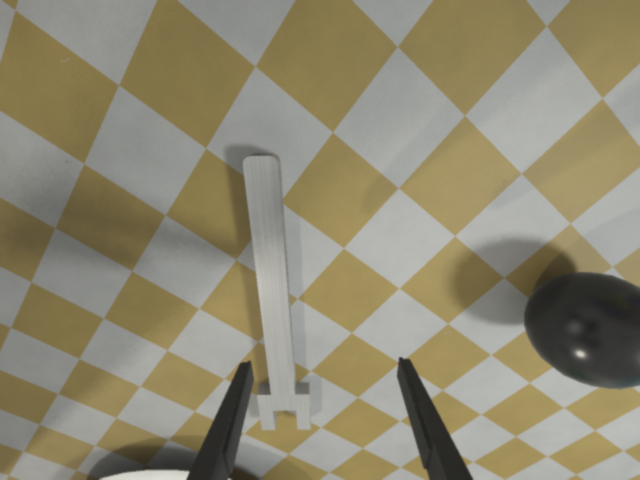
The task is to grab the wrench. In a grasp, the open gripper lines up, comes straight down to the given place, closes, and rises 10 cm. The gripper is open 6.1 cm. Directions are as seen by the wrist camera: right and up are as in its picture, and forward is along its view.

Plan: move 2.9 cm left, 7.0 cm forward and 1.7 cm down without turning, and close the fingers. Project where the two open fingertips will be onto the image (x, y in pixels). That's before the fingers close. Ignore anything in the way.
(233, 348) and (325, 346)

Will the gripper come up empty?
No.

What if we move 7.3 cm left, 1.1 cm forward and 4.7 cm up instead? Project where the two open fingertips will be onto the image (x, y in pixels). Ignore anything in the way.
(99, 257) and (232, 253)

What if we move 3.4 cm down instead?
(252, 451) and (397, 448)
